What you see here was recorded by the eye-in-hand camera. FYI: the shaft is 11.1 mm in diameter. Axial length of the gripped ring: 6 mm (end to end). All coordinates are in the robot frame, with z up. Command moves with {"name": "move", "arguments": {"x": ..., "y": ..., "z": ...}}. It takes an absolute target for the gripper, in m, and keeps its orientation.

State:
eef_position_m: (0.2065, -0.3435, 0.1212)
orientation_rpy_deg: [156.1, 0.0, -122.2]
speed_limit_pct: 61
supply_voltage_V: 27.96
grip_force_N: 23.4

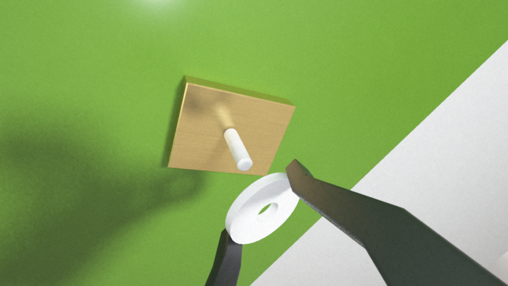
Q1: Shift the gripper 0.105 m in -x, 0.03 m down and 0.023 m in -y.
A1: {"name": "move", "arguments": {"x": 0.1015, "y": -0.3665, "z": 0.0912}}
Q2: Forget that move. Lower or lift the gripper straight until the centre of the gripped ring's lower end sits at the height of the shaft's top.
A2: {"name": "move", "arguments": {"x": 0.2065, "y": -0.3435, "z": 0.0796}}
